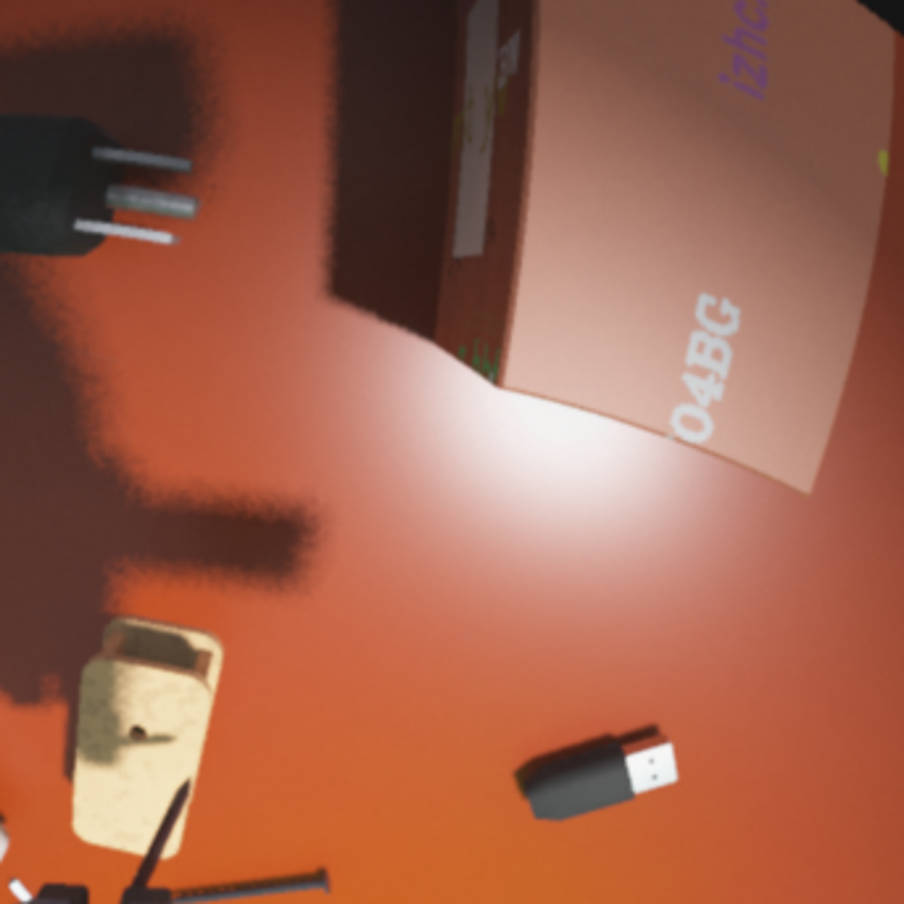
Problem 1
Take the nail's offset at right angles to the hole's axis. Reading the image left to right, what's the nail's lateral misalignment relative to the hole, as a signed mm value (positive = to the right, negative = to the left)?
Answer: +13.2 mm

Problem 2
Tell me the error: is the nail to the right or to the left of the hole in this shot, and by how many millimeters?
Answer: To the right, 13.2 millimeters

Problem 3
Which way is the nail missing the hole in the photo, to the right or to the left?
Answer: It's missing it to the right.

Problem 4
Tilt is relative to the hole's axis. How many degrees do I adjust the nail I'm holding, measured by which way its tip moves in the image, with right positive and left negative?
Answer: -8°

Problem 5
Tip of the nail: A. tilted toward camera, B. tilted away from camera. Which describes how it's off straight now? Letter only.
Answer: A
